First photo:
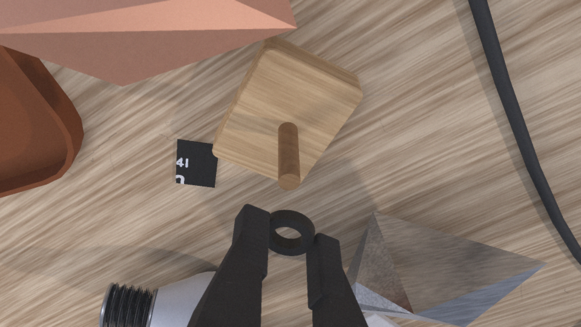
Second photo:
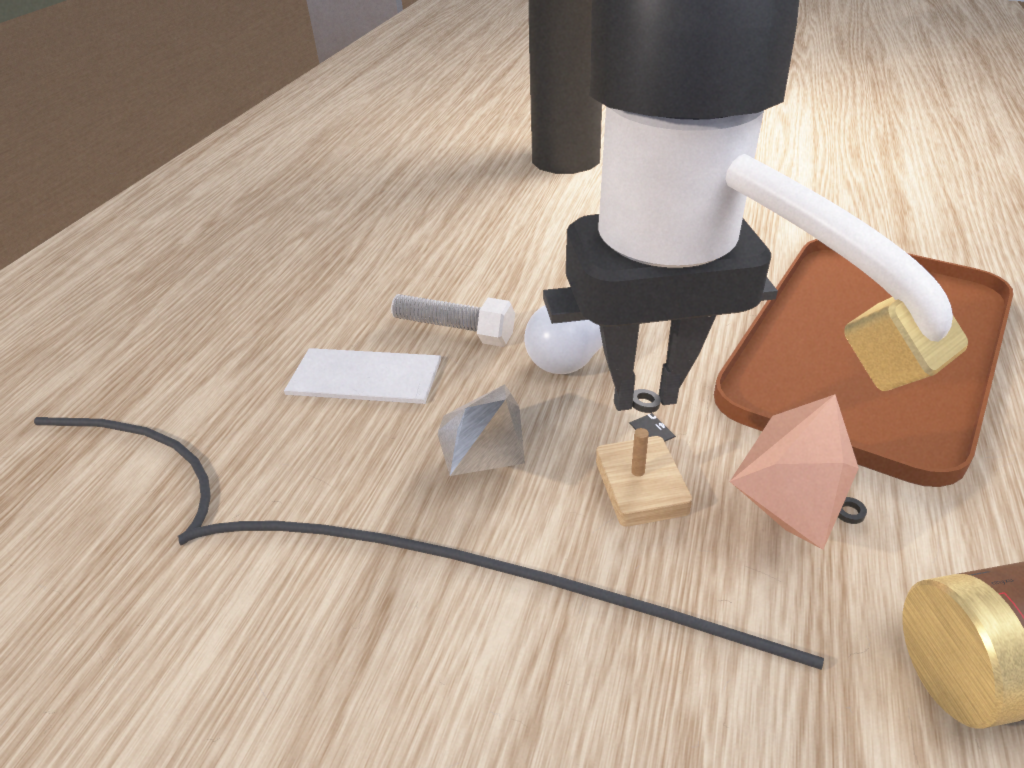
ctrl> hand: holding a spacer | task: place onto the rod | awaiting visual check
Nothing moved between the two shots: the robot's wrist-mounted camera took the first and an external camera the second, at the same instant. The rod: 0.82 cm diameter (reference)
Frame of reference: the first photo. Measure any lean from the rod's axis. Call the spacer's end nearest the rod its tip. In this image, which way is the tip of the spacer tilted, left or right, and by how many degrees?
Right, 9.8 degrees
